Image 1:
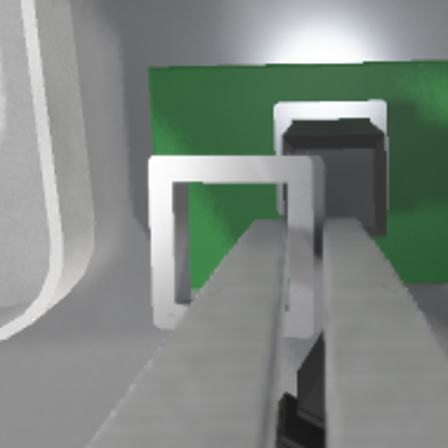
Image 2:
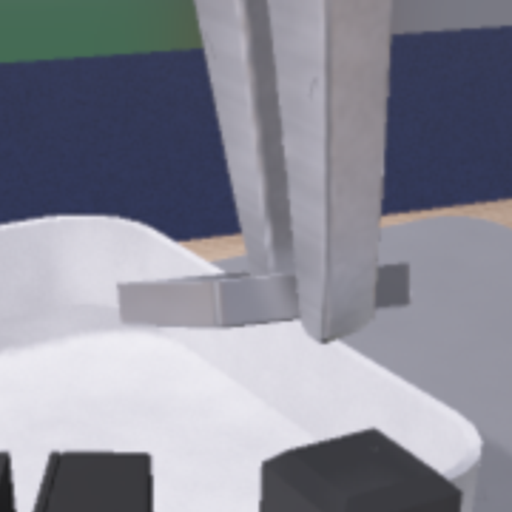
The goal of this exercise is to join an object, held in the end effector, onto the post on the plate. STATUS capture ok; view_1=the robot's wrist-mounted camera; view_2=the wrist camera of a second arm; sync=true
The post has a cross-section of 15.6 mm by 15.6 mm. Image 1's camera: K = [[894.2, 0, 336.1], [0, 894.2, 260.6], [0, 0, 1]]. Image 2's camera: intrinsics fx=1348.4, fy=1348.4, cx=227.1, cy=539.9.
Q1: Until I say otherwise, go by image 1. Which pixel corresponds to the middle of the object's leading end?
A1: (243, 242)
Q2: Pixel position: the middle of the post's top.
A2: (335, 188)
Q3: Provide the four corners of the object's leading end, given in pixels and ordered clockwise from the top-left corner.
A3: (165, 155), (324, 155), (325, 332), (169, 321)
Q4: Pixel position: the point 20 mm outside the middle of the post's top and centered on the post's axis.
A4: (337, 206)
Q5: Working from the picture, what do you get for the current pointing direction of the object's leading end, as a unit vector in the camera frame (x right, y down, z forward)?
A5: [0.32, -0.12, 0.94]
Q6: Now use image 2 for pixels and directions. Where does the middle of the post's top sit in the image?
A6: (362, 460)
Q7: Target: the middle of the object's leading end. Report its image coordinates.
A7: (261, 315)
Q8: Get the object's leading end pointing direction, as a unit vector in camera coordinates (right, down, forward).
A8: [0.08, 0.97, 0.22]
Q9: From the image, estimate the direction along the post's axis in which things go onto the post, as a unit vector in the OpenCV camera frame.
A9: [-0.02, 0.85, 0.53]
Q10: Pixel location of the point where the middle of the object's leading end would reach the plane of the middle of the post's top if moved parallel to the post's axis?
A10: (257, 423)
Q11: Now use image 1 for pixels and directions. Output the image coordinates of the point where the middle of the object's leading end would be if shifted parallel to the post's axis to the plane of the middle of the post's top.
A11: (251, 227)
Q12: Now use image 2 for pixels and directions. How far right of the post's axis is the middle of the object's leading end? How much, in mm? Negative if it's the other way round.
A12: -11.7
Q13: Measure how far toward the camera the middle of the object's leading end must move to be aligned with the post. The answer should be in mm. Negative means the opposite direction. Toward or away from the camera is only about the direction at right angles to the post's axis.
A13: 7.4
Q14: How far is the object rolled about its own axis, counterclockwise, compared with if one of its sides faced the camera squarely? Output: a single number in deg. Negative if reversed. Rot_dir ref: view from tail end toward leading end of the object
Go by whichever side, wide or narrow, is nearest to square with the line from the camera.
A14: 30
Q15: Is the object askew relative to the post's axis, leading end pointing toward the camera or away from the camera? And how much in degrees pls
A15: Toward, 19°
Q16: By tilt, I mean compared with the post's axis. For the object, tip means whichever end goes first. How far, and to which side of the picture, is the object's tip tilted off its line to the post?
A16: 7° to the right
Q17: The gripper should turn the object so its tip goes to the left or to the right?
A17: So the tip goes to the left.
